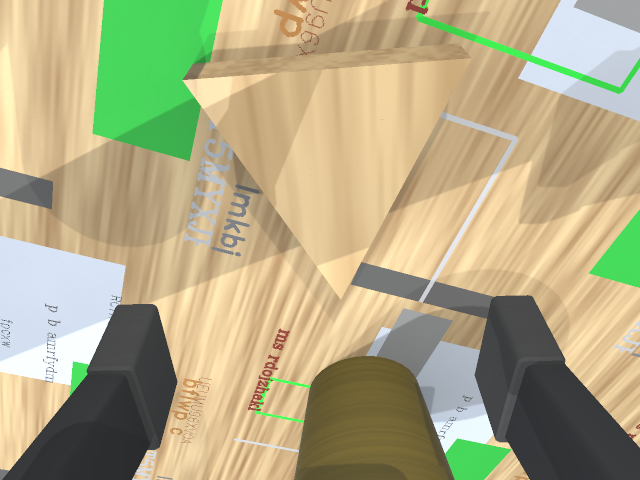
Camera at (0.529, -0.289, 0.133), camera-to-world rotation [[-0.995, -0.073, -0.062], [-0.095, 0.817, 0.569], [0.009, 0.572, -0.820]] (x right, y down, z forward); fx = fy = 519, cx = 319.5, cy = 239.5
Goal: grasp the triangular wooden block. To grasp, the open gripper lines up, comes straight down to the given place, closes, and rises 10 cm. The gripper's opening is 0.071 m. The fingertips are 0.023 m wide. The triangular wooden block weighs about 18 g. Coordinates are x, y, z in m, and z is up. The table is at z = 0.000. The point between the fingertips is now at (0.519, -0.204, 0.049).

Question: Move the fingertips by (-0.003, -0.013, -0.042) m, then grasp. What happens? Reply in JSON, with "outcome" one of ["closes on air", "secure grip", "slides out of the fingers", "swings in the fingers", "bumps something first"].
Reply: {"outcome": "secure grip"}
